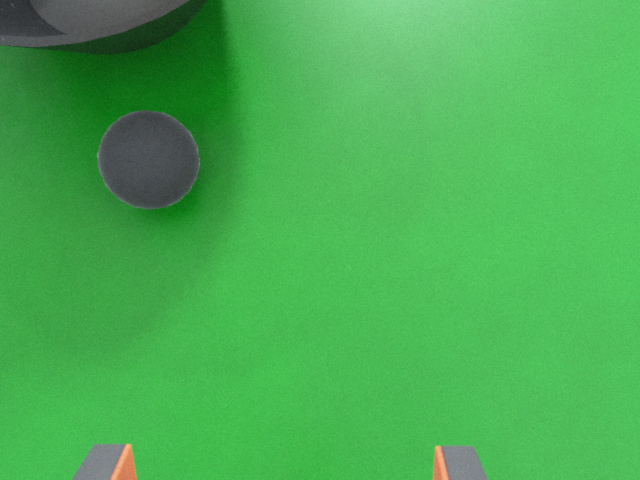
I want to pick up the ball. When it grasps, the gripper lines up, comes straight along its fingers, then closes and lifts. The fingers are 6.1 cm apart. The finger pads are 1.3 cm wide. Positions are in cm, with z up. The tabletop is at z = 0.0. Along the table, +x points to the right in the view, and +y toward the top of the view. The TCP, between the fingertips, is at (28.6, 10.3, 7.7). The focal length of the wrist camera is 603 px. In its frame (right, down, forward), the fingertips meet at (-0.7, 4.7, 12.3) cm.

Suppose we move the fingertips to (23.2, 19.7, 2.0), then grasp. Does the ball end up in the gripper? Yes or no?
Yes
